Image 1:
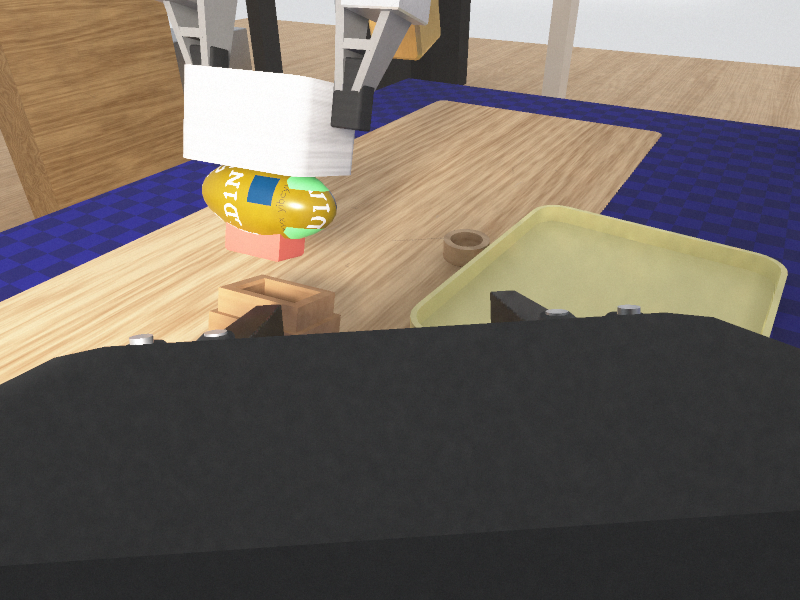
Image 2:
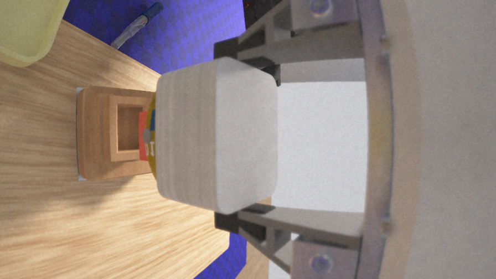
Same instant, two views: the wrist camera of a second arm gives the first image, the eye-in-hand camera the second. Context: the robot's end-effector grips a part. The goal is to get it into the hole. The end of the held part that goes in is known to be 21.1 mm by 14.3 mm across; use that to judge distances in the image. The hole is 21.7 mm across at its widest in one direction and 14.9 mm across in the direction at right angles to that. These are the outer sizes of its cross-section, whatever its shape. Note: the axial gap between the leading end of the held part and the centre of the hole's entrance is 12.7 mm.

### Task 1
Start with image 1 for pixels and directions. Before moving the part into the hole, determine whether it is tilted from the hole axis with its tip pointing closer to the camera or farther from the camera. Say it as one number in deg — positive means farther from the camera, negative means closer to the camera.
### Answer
0
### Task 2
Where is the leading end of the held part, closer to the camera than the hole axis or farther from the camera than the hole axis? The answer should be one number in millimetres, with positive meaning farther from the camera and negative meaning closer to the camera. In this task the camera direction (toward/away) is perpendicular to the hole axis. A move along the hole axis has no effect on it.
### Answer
-0.6
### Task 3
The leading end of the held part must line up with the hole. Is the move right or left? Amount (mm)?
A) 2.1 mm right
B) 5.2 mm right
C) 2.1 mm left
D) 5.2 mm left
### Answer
B
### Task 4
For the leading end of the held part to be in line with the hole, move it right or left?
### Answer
Right
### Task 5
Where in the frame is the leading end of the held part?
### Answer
(264, 252)
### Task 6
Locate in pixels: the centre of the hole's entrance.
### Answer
(278, 289)
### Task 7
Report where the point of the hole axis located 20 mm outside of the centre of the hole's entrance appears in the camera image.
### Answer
(282, 232)
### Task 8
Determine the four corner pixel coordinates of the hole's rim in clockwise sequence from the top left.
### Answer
(238, 287), (265, 279), (317, 292), (293, 301)
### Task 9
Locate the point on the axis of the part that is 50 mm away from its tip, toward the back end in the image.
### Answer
(273, 94)
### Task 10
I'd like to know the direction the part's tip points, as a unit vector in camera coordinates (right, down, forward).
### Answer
[-0.12, 0.95, 0.28]
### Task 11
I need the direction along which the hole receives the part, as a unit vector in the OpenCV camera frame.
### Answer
[-0.12, 0.95, 0.28]
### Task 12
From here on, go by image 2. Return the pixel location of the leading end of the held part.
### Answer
(151, 136)
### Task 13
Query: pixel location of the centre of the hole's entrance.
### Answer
(131, 128)
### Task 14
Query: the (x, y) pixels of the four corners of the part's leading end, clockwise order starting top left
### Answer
(139, 113), (162, 114), (163, 156), (139, 158)
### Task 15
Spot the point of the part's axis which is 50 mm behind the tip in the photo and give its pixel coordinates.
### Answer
(240, 135)
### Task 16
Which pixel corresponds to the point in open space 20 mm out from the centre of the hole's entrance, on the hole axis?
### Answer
(154, 126)
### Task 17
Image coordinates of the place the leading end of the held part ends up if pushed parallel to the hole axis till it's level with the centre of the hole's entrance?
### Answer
(137, 136)
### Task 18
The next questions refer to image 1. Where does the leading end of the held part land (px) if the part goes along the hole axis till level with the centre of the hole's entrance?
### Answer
(262, 289)
